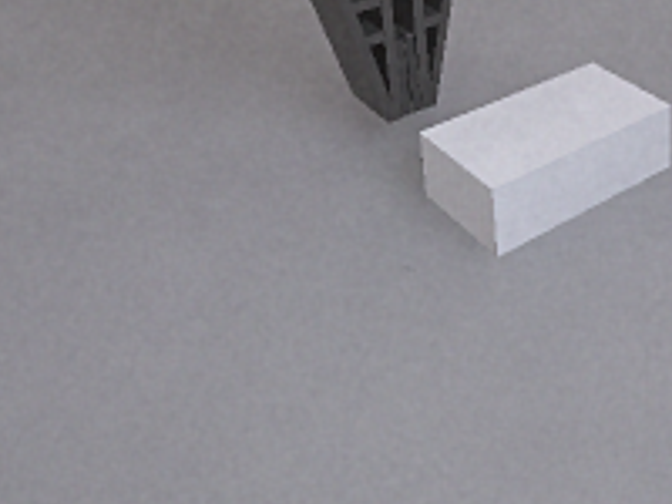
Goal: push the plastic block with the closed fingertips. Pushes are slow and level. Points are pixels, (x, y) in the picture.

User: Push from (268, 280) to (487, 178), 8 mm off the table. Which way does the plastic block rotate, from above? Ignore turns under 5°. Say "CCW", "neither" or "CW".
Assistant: neither
